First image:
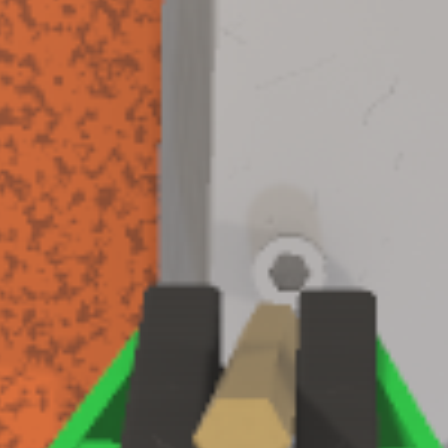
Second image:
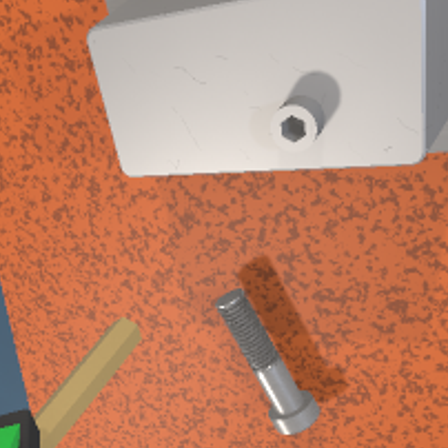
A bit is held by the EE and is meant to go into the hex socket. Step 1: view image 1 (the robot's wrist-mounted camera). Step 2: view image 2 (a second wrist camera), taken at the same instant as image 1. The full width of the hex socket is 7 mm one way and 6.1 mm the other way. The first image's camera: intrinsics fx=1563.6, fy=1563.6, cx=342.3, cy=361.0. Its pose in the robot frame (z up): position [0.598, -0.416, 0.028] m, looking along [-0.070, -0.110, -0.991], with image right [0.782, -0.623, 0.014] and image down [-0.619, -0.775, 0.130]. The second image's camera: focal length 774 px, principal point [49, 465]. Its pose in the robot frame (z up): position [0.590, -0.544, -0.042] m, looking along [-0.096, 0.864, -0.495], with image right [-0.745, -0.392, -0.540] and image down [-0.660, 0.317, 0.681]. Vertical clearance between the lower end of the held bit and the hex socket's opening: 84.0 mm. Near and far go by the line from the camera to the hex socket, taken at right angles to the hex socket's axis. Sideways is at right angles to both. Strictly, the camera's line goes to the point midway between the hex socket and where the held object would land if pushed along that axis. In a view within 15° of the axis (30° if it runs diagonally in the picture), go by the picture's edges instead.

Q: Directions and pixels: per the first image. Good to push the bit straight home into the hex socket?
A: Yes. It's lined up and straight, so slide it straight in.
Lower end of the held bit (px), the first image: [273, 329]
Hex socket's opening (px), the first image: [289, 272]
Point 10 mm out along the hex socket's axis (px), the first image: [288, 277]
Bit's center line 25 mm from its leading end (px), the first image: [265, 358]
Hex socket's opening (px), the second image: [293, 129]
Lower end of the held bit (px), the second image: [128, 329]
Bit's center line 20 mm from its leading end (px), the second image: [75, 394]
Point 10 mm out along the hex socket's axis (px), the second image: [277, 148]
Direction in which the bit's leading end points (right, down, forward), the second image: [0.54, -0.68, 0.50]
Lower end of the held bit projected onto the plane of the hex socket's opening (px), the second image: [293, 129]
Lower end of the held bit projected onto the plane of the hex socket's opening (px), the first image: [289, 272]
